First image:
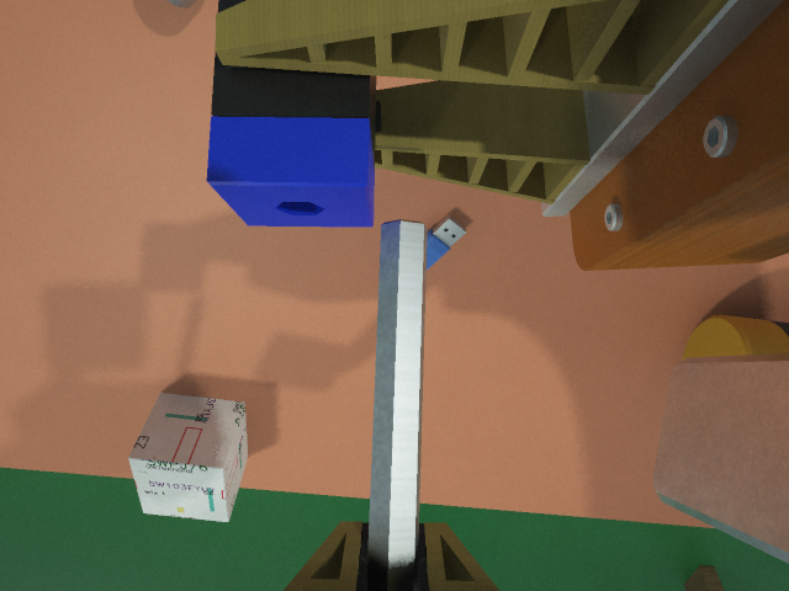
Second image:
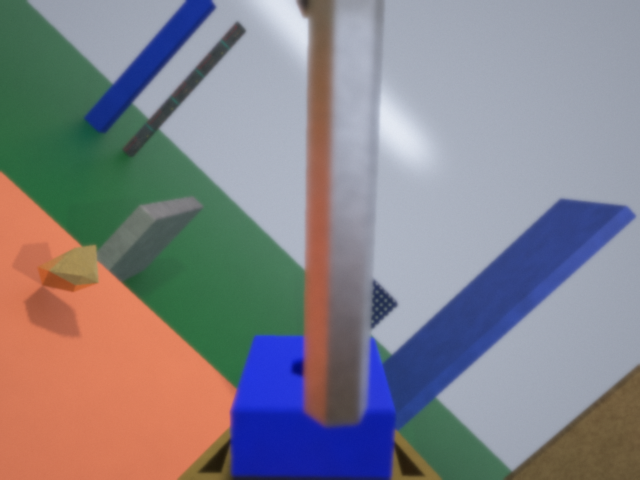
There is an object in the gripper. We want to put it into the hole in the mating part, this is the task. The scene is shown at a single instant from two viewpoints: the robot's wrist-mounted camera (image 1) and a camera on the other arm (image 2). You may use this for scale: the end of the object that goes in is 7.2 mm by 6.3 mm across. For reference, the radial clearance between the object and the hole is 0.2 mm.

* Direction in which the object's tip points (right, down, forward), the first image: [0.04, -0.99, 0.15]
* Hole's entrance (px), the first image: (299, 208)
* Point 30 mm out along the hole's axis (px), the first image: (292, 409)
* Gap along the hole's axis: 3 mm

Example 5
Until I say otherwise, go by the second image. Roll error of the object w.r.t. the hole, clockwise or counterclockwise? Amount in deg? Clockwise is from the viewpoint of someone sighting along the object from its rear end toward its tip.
Clockwise, 20°

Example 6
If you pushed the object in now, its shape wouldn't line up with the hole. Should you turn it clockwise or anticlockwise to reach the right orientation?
Turn it anticlockwise.
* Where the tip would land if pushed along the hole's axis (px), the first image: (404, 204)

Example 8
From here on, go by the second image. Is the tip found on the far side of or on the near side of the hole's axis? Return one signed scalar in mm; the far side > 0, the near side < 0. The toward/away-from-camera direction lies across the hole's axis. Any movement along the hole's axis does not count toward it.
-16

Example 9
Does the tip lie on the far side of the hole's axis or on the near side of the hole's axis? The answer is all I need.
Near side
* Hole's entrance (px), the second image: (314, 366)
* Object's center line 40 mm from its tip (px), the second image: (346, 29)
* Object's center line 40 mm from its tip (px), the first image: (394, 509)
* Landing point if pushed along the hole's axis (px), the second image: (334, 436)
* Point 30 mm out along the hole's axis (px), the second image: (318, 161)

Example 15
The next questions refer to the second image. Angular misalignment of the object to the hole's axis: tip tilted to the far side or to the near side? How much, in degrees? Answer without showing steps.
Near side, 1°

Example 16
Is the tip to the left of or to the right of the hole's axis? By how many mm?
Right, 3 mm

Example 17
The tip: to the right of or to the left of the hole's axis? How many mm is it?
Right, 3 mm
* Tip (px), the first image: (404, 225)
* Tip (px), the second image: (335, 411)

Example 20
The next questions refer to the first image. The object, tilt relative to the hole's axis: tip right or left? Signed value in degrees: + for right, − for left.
1
